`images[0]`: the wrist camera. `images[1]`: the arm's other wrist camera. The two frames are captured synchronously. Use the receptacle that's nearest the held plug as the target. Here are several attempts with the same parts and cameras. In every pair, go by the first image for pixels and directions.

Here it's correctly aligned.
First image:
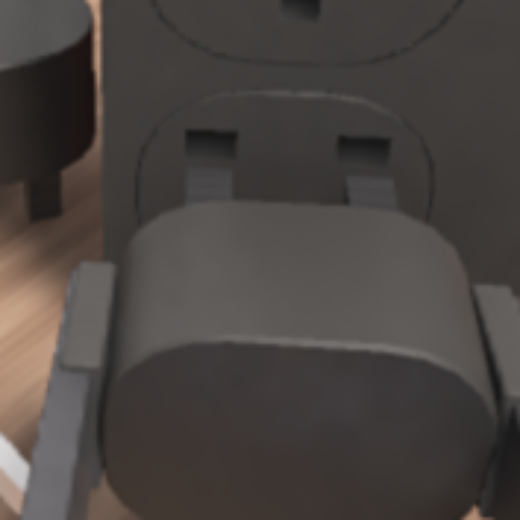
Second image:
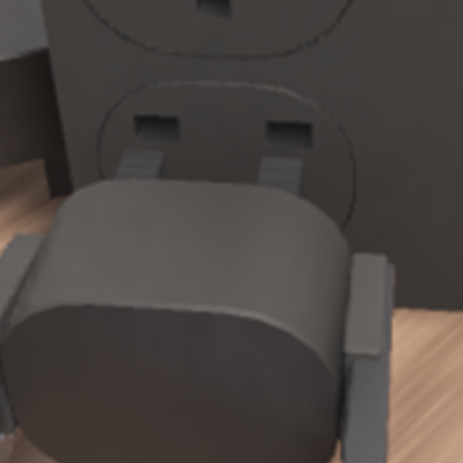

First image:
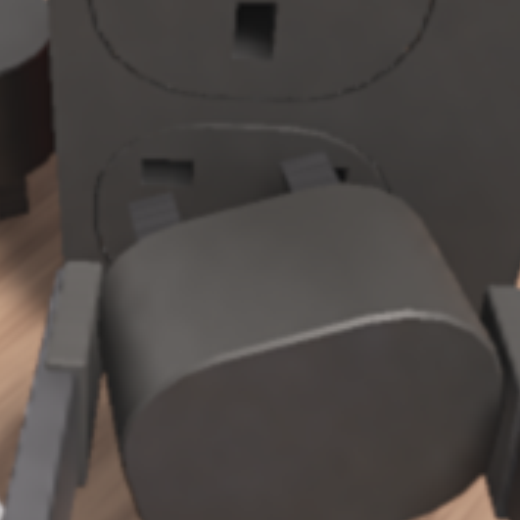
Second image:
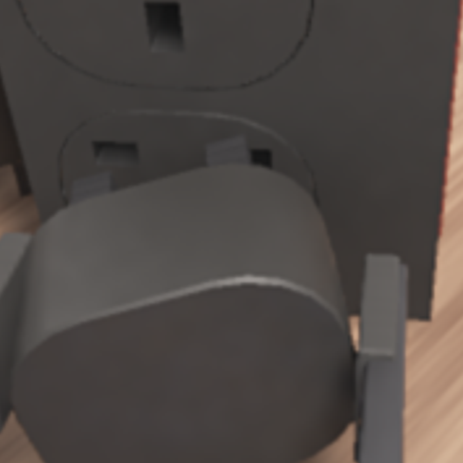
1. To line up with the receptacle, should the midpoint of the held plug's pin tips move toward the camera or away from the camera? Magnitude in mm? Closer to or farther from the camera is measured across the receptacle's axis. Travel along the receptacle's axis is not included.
2.2 mm away
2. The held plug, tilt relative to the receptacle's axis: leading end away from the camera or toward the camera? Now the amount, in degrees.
6.7° away
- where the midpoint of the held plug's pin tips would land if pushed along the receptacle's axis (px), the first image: (238, 212)
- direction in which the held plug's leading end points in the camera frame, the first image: [-0.10, -0.56, 0.82]

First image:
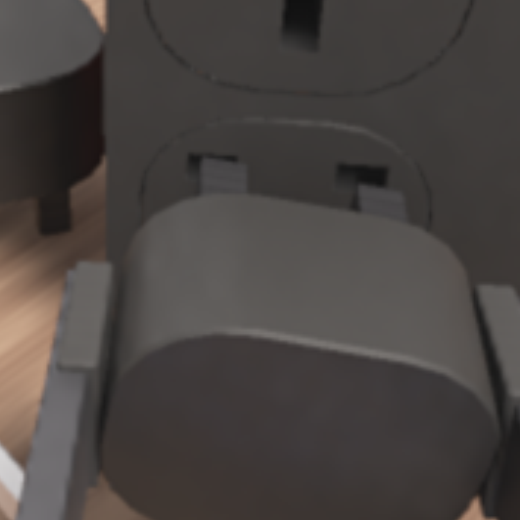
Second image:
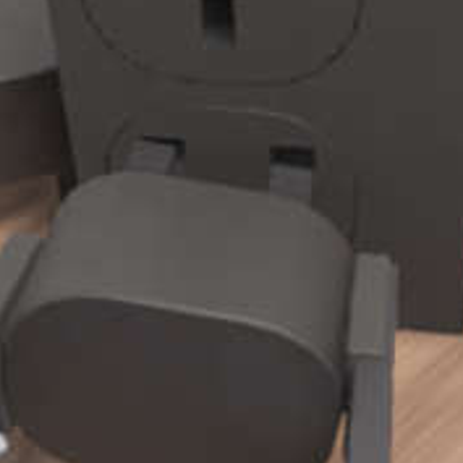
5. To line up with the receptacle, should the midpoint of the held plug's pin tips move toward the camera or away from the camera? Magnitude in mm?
5.3 mm away
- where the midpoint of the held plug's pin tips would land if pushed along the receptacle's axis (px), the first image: (283, 195)
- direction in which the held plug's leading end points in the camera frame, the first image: [0.12, -0.59, 0.80]
